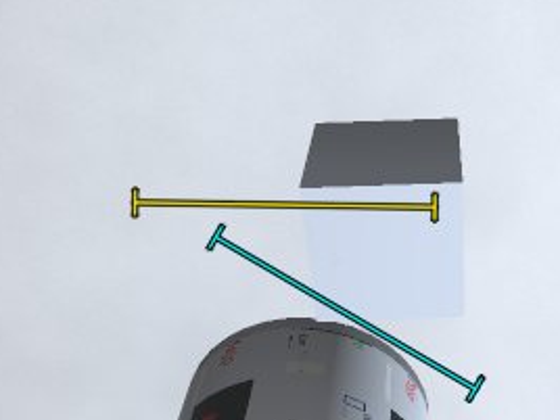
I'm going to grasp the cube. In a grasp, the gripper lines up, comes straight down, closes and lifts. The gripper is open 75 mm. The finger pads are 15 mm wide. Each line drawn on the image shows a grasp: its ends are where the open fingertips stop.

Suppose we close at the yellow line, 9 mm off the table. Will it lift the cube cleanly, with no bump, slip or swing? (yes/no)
no
